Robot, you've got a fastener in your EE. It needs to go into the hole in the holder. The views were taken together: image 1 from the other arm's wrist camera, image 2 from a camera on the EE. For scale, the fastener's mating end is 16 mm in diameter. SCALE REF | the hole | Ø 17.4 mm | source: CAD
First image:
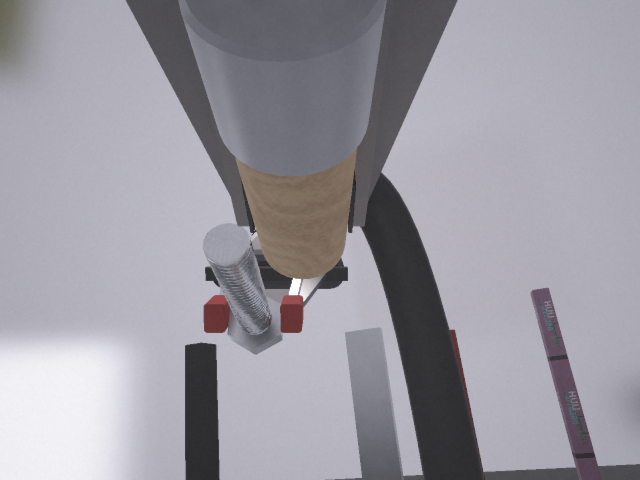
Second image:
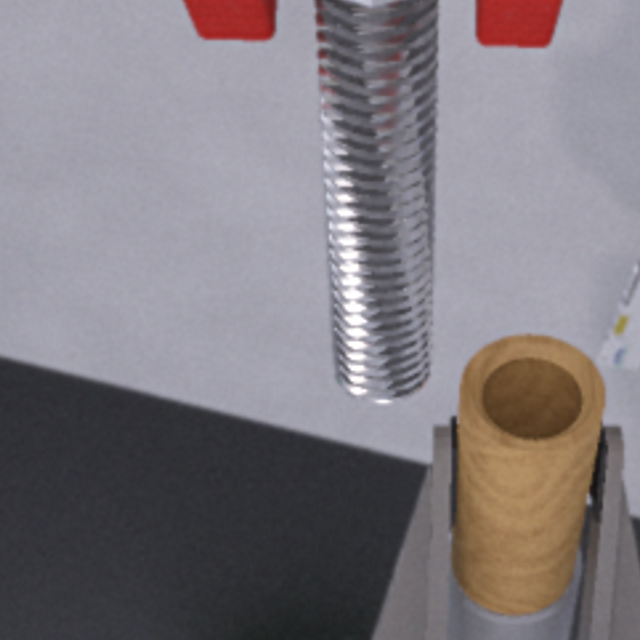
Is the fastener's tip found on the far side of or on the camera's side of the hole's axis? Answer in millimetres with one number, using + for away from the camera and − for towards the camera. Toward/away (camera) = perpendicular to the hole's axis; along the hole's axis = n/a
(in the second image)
-5.6
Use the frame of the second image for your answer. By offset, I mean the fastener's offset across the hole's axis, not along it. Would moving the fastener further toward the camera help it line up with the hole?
No
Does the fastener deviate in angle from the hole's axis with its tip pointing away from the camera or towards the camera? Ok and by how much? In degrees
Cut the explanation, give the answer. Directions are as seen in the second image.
towards, 4°
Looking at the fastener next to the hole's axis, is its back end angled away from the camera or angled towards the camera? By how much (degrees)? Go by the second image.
away, 4°
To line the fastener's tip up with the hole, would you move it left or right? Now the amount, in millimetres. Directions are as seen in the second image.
right, 25.0 mm
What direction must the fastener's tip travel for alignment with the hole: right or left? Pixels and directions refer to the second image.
right
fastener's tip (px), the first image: (226, 242)
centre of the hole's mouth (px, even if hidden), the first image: (303, 239)
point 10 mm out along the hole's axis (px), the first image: (304, 253)
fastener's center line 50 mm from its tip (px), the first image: (248, 299)
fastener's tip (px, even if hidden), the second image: (382, 368)
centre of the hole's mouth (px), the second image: (533, 390)
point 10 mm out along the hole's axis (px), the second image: (537, 352)
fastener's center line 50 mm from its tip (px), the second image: (378, 112)
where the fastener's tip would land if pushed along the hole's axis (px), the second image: (383, 410)
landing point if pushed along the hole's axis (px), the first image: (219, 227)
